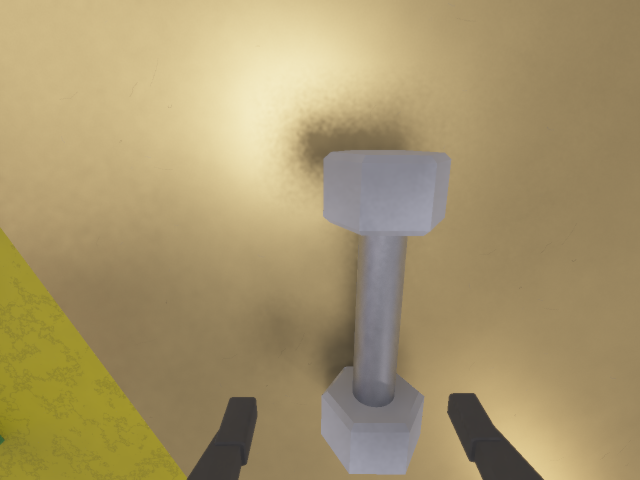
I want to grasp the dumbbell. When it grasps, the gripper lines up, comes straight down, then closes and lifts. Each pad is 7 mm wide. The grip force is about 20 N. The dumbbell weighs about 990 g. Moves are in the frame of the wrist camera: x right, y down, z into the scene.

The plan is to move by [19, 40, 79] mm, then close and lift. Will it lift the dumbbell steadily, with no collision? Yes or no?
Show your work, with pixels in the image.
Open fingertips: [311, 410] and [431, 407]
Their height above the table: 19 mm
Way in: clear.
The fingers overlap it by 33 mm from their tips.
Width at the pads: 59 mm
Once gripped, the pads press on it head-on.
Weight: about 990 g
Center of mass: [378, 313], 69 mm horizontally from the middle of where it's gripped
That's more twist than the pads can resist.
Answer: No

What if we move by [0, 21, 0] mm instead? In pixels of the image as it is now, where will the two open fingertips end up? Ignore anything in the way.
[257, 462] and [447, 459]

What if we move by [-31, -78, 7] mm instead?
[182, 205] and [363, 201]

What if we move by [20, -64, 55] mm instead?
[312, 240] and [447, 237]

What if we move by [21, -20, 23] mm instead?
[312, 337] and [474, 334]
